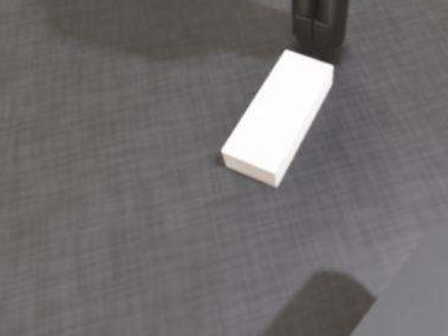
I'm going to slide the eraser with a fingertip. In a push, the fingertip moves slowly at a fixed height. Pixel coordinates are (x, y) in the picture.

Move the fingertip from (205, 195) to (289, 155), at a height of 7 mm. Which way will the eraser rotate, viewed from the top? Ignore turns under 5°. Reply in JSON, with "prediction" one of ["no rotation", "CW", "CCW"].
{"prediction": "CCW"}
